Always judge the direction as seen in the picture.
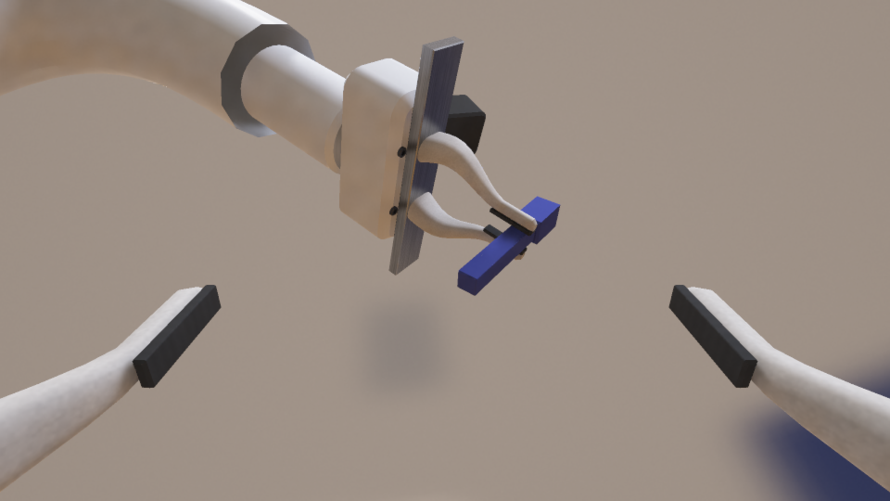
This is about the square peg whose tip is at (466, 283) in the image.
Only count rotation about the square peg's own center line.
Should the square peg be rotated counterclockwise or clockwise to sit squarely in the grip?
Clockwise
